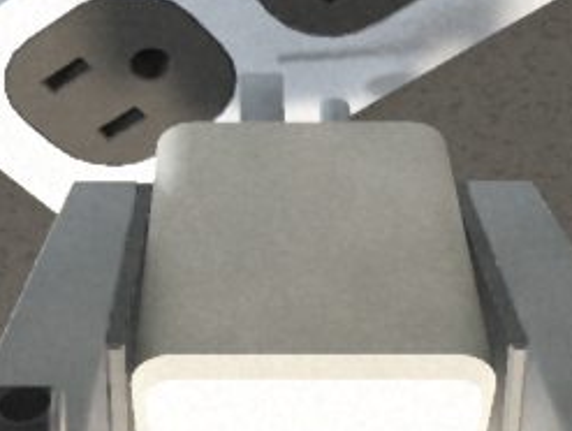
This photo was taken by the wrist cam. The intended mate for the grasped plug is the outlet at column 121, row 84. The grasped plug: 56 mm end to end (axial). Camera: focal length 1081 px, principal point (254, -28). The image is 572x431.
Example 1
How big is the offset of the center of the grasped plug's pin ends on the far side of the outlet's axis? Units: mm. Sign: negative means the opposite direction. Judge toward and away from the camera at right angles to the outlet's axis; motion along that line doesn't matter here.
3
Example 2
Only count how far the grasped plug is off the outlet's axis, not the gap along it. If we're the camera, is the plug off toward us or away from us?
away from us
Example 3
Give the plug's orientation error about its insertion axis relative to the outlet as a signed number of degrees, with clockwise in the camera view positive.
36°
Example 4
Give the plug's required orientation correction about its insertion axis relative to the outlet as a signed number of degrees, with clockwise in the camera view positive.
-36°
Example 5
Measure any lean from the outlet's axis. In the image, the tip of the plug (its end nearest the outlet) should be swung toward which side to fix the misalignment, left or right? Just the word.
left
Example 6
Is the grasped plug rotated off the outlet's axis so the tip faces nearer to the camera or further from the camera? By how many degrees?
further, 1°
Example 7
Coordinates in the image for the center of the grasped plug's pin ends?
(295, 107)
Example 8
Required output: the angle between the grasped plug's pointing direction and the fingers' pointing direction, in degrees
17°
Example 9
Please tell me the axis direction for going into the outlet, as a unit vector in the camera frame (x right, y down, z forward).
[-0.06, -0.57, 0.82]
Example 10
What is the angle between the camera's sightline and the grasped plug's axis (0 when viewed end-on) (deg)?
41°
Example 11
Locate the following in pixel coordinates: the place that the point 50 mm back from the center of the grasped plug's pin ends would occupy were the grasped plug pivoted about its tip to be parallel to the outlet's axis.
(336, 405)
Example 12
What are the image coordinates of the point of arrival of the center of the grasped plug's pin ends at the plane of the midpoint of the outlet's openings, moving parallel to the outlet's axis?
(293, 91)
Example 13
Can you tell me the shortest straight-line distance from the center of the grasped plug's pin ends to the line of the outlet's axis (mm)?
26 mm
